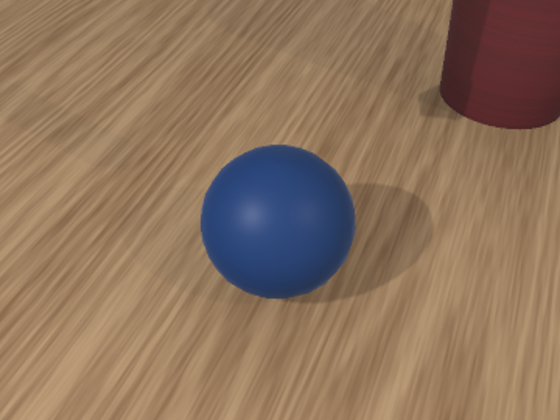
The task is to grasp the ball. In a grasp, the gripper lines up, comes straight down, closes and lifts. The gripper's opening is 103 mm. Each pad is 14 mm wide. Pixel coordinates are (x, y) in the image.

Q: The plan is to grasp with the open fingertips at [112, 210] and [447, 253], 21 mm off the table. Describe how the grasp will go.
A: It's held firmly, and lifts cleanly.
